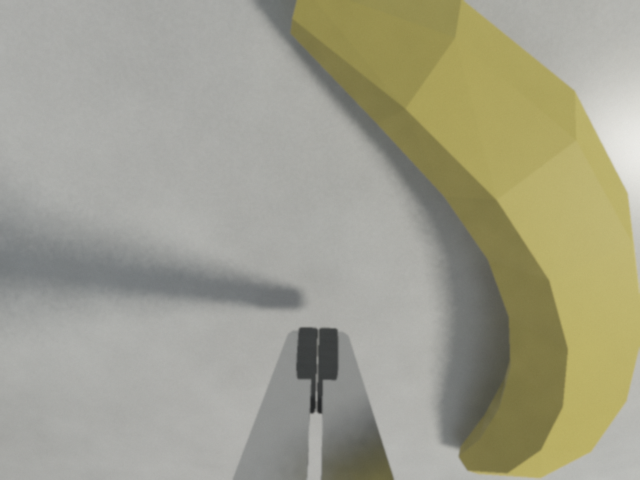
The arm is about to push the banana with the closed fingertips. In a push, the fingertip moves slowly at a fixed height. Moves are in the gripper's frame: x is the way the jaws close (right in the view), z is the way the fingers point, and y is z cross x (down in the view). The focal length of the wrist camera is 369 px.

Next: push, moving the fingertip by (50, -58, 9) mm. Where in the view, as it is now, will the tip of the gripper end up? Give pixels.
(570, 140)

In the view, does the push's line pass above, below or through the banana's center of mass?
Above it

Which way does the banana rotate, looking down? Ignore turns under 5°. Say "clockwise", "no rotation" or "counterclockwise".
clockwise
